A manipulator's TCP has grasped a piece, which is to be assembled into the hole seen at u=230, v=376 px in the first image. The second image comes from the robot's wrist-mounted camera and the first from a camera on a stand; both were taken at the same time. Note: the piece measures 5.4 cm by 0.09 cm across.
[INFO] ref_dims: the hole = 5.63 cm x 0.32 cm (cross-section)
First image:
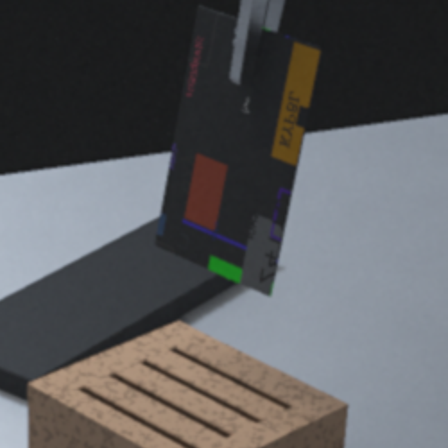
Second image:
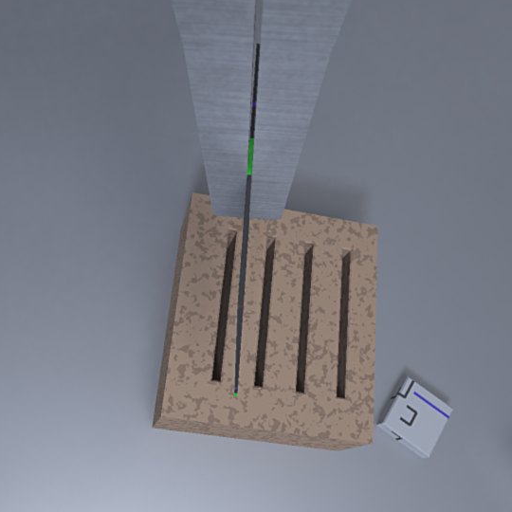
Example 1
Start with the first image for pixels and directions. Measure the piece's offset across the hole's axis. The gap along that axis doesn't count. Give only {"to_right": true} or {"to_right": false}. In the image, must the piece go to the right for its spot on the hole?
{"to_right": true}
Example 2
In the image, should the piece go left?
No
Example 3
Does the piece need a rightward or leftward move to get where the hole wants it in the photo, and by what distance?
Rightward, 8.6 mm
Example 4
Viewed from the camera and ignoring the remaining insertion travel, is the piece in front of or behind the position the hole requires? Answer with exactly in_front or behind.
behind
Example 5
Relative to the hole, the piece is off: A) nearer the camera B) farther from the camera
B
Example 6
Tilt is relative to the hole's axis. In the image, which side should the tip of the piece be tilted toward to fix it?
Right
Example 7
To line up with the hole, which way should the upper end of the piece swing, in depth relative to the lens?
Toward the lens
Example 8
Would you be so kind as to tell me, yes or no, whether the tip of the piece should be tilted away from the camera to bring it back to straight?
Yes
